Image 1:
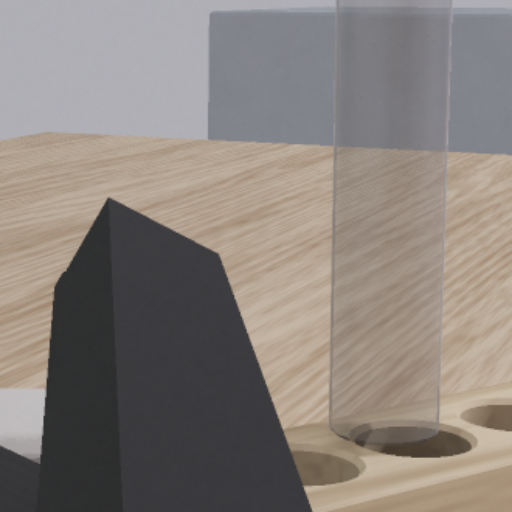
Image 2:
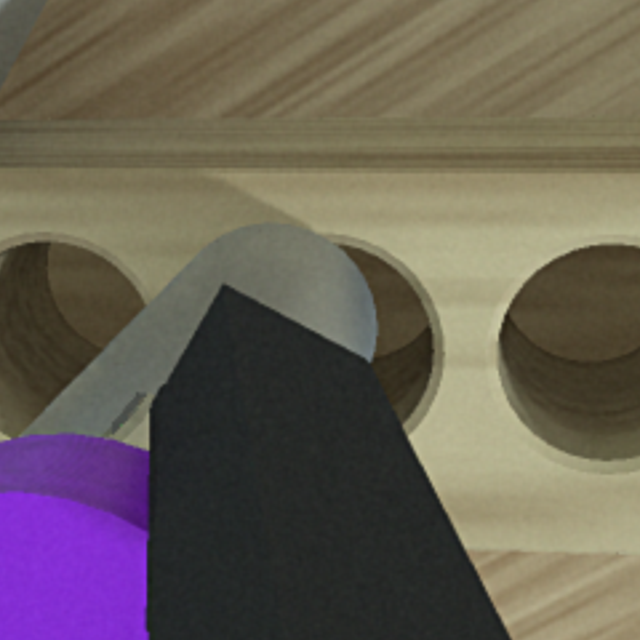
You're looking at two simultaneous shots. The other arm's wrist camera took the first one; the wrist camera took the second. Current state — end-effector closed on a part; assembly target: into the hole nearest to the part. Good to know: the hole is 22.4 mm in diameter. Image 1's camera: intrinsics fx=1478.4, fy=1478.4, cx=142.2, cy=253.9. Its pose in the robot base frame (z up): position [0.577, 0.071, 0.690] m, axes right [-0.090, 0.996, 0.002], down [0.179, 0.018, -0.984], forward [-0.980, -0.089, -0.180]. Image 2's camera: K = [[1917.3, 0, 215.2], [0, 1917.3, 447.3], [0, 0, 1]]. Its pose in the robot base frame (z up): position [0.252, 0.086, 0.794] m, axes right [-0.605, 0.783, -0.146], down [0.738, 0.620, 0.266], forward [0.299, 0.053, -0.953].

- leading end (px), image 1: [383, 431]
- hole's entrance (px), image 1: [413, 437]
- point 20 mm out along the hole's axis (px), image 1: [416, 337]
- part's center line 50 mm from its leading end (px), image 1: [389, 175]
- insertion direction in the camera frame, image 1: [0.00, 0.98, 0.18]
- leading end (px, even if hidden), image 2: [273, 324]
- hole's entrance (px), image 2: [323, 352]
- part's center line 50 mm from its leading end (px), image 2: [196, 452]
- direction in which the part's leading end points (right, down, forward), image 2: [0.15, -0.26, 0.96]
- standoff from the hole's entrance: 1.3 mm
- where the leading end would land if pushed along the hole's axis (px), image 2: [275, 322]
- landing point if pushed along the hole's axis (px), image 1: [383, 438]
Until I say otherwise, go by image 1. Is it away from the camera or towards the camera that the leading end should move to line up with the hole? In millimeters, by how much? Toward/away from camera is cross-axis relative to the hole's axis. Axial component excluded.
away, 1.2 mm
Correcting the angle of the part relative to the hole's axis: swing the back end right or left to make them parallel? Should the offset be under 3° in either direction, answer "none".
none
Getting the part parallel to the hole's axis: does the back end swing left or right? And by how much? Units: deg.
0°
